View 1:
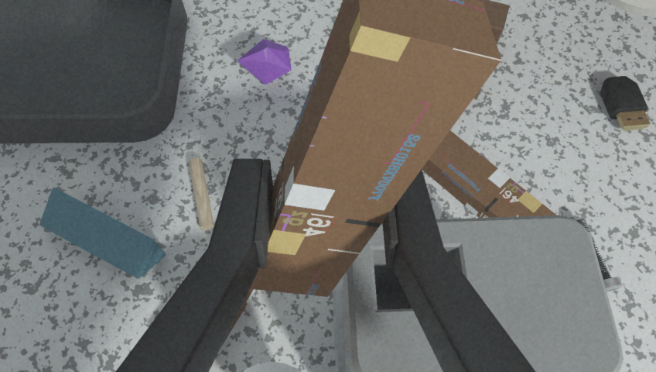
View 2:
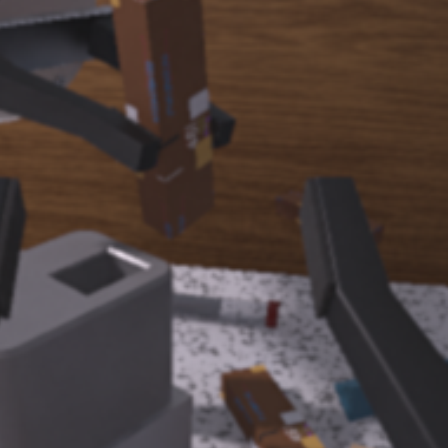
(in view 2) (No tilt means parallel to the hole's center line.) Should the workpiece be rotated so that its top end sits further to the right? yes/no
yes
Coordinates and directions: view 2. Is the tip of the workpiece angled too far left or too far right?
Too far right
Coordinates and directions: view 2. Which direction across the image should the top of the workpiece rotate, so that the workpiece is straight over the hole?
Right
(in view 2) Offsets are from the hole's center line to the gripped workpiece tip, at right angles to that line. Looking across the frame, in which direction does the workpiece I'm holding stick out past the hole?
To the right.
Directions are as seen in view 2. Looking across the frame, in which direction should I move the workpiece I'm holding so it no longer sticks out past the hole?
To the left.
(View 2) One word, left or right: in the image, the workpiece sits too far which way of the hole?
right
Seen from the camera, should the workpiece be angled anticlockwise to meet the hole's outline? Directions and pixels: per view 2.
Yes
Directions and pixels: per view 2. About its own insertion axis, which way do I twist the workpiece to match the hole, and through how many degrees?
Counterclockwise, through 2 degrees.
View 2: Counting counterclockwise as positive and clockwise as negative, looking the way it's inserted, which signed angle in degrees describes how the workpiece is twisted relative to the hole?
-2°
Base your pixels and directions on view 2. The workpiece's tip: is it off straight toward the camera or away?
Away, by 19°.
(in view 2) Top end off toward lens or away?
toward
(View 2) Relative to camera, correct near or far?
Near
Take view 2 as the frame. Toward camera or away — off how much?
23.9 mm away from the camera.
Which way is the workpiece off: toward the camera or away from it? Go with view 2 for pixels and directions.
Away from the camera, 23.9 mm.
